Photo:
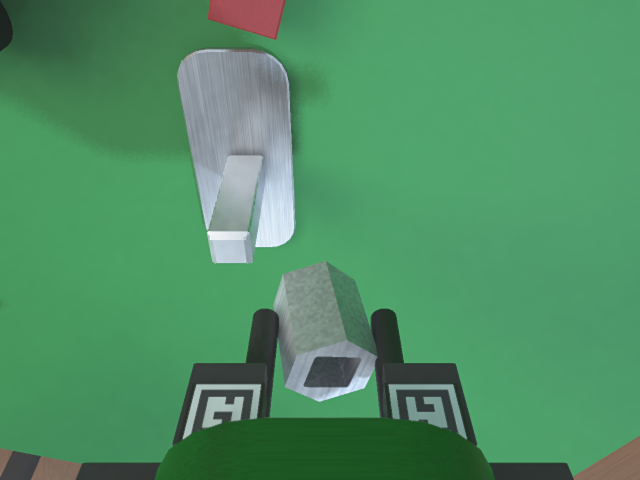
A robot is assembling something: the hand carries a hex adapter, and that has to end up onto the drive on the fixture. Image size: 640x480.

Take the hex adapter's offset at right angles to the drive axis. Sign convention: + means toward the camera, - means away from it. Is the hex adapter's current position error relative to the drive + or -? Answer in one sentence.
The error is -.
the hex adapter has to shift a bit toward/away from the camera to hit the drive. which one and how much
toward, 8.6 mm
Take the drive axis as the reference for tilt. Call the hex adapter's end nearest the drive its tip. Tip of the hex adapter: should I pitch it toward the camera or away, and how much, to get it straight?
Toward, 1.6°
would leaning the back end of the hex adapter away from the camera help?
yes
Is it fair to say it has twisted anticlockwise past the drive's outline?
No
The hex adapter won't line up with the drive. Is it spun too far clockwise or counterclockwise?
It's spun 16.0° too far clockwise.
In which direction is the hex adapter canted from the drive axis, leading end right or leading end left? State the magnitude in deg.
left, 10.1°
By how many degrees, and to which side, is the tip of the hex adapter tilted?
10.1° to the left
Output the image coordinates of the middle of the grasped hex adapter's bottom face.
(313, 291)
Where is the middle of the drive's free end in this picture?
(229, 251)
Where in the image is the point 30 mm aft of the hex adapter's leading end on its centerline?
(332, 372)
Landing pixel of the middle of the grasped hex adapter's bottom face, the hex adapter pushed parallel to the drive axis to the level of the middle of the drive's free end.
(314, 280)
